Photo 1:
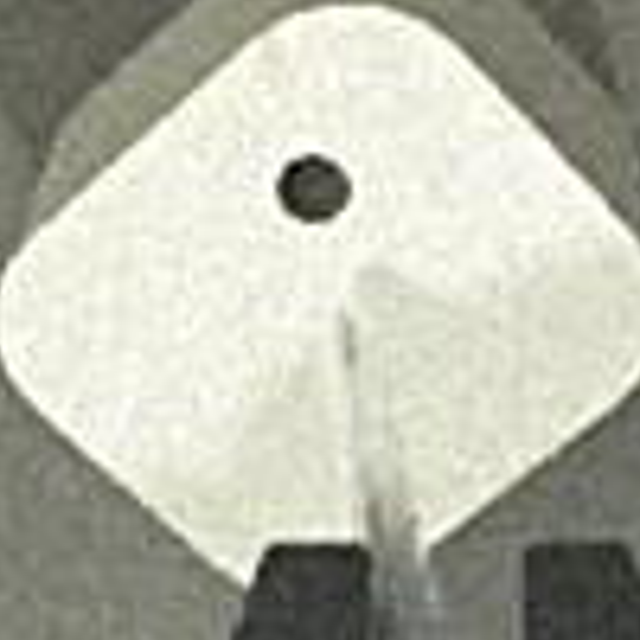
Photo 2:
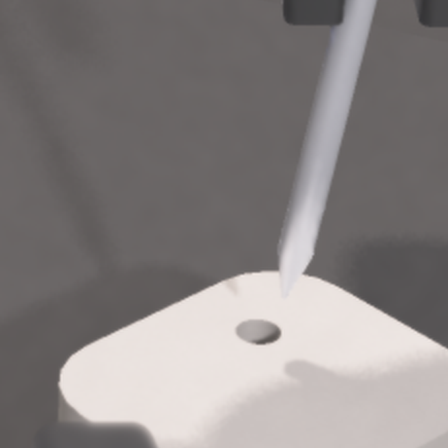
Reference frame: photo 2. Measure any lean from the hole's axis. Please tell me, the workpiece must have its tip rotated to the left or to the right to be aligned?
To the right.
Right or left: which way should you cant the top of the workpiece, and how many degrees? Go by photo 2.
Left, 8 degrees
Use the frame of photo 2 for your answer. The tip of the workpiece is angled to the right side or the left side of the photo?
It is angled to the left side.
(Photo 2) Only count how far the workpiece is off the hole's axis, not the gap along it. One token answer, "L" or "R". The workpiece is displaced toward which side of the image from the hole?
R
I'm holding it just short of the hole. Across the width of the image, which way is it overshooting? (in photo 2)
To the right.
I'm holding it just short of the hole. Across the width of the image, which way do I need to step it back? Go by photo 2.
To the left.
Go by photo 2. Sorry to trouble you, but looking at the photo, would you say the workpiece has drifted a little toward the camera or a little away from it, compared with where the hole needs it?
toward
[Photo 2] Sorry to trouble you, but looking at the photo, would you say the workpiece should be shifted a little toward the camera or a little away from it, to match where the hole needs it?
away
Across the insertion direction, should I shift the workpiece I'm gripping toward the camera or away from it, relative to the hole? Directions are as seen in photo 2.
I should shift it away from the camera.
